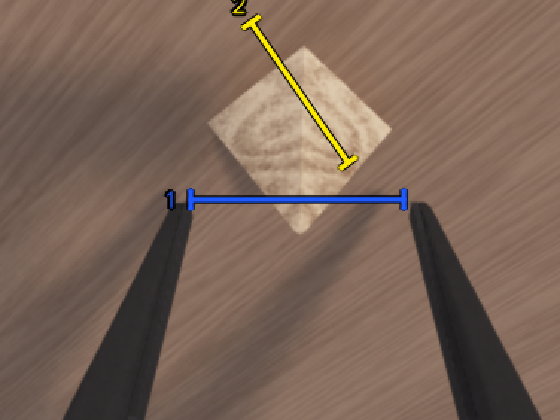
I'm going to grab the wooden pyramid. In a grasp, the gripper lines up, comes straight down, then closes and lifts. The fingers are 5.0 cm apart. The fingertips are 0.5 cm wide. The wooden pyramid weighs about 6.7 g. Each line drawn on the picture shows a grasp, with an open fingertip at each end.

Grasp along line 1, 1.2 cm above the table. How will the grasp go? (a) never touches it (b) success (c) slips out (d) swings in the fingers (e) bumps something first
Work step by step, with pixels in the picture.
Open fingertips: (190, 199) and (403, 199)
Way in: clear.
The fingers overlap it by 0.7 cm from their tips.
They meet a corner or a slope.
That's too steep for friction to hold.
Answer: c
